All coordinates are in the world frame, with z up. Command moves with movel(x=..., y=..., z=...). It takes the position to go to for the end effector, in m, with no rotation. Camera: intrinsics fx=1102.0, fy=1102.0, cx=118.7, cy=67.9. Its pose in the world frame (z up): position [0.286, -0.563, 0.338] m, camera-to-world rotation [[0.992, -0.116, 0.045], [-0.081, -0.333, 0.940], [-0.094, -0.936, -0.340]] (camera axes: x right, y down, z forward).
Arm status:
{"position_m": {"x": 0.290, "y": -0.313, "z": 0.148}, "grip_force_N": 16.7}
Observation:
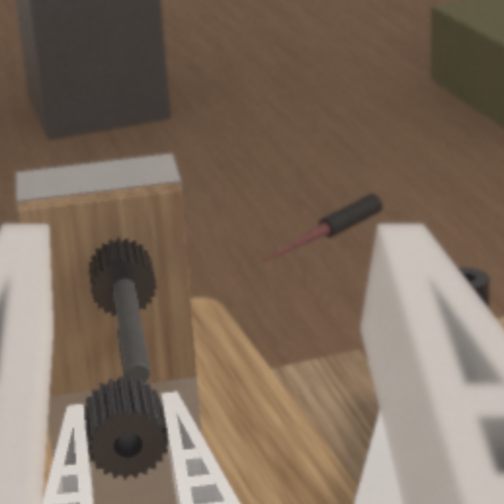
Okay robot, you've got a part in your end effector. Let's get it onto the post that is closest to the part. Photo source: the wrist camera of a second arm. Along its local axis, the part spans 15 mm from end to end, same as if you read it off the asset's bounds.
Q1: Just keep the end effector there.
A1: movel(x=0.290, y=-0.313, z=0.148)
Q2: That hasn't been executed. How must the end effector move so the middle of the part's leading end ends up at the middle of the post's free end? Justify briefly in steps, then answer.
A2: Now at {"x": 0.290, "y": -0.313, "z": 0.148}
Move by {"x": 0.006, "y": 0.015, "z": 0.000}
x: 0.290 + 0.006 = 0.296
y: -0.313 + 0.015 = -0.298
z: 0.148 + 0.000 = 0.148
=> movel(x=0.296, y=-0.298, z=0.148)
